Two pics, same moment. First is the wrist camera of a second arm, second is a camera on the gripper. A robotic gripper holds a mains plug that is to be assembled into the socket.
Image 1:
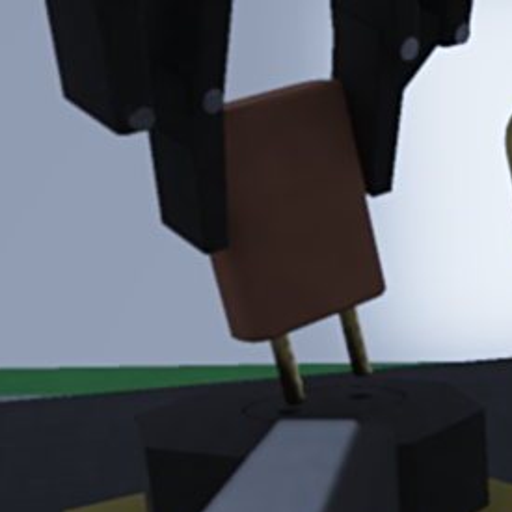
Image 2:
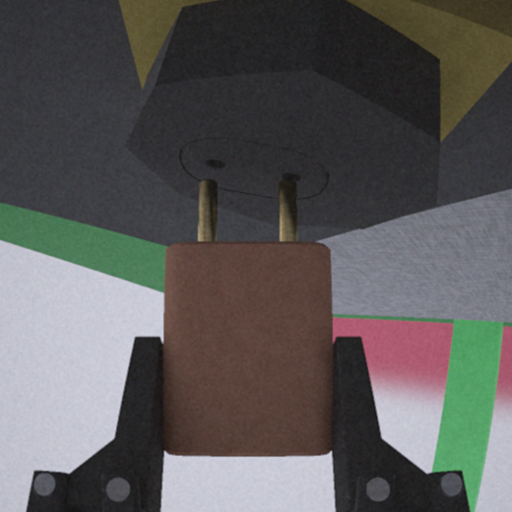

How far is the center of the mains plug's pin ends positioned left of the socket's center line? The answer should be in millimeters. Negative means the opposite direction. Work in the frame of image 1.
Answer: -1.2
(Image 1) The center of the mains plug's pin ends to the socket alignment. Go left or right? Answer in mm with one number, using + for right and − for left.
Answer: -1.2
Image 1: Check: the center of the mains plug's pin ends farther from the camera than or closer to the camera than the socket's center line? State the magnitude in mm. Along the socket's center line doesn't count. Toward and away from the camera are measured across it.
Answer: 0.5 mm closer
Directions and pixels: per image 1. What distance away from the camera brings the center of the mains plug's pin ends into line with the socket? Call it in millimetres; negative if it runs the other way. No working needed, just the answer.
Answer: 0.5
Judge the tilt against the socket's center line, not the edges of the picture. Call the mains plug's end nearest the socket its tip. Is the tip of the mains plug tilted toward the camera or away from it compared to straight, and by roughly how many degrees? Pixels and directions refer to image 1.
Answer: Away from the camera, 5°
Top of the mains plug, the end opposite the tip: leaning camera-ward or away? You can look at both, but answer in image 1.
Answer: Camera-ward
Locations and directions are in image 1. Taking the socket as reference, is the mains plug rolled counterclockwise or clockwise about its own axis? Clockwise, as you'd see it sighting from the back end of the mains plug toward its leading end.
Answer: Counterclockwise
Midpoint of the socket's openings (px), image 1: (325, 403)
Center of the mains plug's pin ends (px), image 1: (329, 388)
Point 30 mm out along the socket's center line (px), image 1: (313, 269)
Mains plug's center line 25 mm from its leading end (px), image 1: (303, 280)
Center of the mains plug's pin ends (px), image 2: (248, 181)
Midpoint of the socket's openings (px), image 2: (253, 171)
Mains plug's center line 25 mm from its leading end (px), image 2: (248, 281)
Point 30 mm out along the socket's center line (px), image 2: (231, 287)
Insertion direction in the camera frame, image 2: [0.17, -0.98, 0.08]
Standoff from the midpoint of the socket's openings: 3.5 mm
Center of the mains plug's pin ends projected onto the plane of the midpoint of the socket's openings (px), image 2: (250, 168)
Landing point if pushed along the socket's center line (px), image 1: (331, 403)
